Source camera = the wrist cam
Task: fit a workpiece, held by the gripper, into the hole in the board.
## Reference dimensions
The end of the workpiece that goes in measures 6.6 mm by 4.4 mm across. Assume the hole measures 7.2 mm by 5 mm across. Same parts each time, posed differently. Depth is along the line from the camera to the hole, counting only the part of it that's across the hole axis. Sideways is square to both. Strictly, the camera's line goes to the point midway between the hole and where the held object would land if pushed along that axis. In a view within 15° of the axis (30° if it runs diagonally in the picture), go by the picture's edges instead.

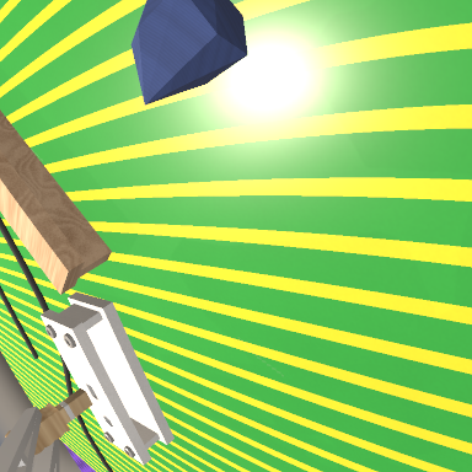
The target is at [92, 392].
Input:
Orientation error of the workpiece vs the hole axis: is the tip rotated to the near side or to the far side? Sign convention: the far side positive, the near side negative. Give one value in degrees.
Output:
0.0

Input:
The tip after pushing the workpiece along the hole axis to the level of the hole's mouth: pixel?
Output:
[92, 392]

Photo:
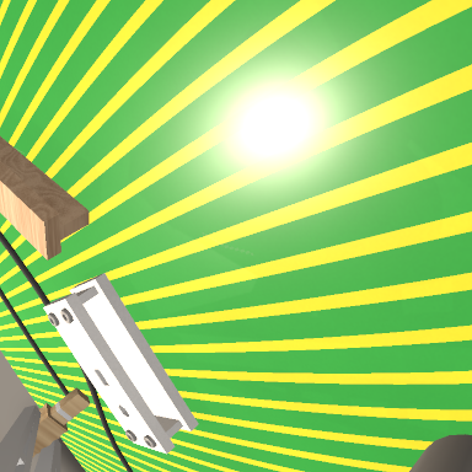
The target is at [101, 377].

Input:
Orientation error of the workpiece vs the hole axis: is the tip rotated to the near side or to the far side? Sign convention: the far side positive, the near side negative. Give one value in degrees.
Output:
-31.7

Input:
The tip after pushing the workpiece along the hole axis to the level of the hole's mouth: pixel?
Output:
[104, 379]

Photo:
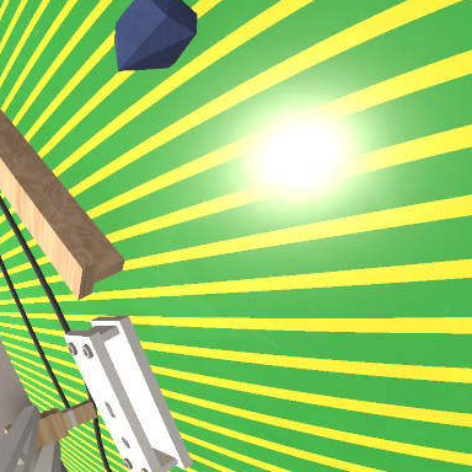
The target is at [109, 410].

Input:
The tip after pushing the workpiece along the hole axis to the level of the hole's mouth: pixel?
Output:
[105, 400]

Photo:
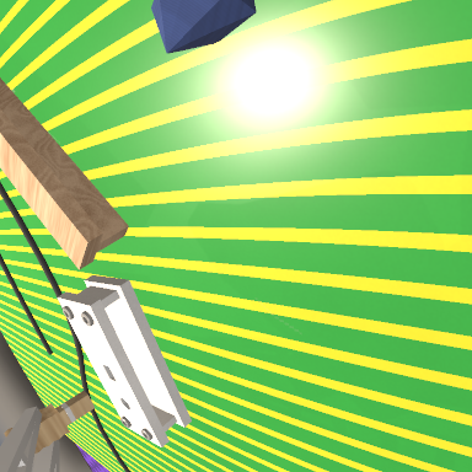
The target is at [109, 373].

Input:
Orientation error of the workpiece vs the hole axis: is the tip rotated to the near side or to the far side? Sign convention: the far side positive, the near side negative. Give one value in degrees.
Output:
-4.6

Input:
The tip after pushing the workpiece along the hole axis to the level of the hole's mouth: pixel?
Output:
[113, 380]

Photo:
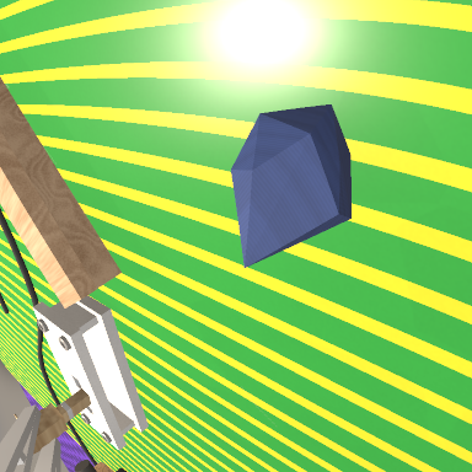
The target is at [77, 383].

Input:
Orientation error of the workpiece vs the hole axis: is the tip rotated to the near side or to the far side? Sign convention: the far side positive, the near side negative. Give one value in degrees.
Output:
0.4

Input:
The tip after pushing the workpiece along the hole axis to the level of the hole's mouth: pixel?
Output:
[89, 393]

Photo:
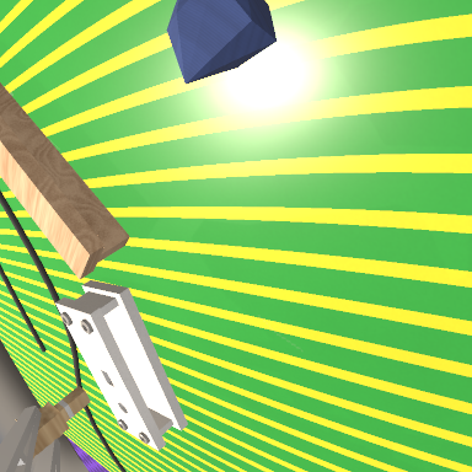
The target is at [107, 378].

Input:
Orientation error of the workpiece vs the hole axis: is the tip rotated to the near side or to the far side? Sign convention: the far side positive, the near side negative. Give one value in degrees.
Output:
0.7

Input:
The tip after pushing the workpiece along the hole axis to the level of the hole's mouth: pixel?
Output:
[105, 377]

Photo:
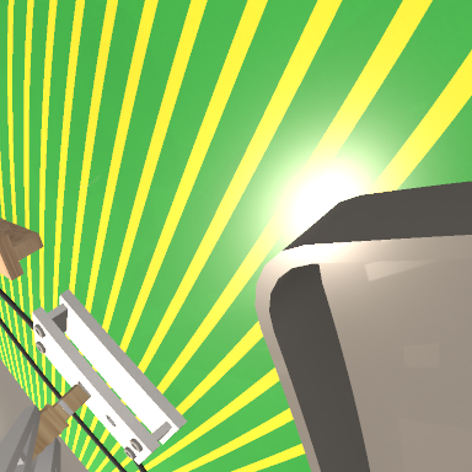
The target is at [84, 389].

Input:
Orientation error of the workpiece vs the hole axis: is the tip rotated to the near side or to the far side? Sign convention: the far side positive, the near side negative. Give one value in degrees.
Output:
-4.0

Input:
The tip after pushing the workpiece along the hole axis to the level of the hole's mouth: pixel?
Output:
[84, 389]

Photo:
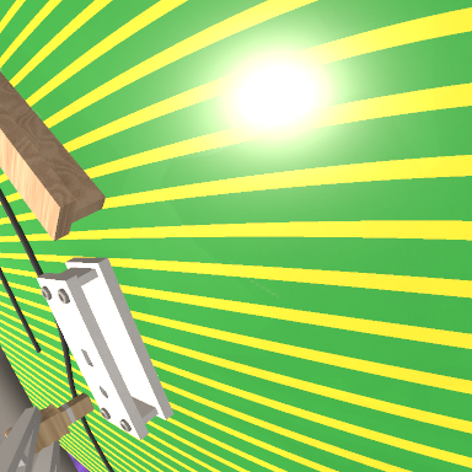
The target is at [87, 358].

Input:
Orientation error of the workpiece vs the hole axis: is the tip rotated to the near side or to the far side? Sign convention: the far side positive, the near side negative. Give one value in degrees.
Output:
1.3

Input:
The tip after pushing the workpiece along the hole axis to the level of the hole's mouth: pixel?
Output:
[101, 392]
